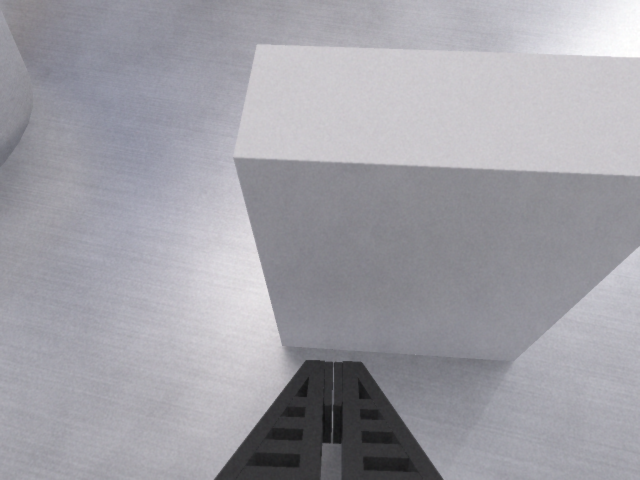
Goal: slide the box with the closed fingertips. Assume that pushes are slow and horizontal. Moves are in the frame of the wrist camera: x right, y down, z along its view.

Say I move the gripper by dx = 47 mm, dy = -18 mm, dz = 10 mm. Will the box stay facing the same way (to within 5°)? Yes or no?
No

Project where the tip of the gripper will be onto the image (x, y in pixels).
[512, 301]

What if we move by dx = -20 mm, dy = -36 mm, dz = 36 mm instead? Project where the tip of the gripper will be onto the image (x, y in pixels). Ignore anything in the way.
[267, 232]
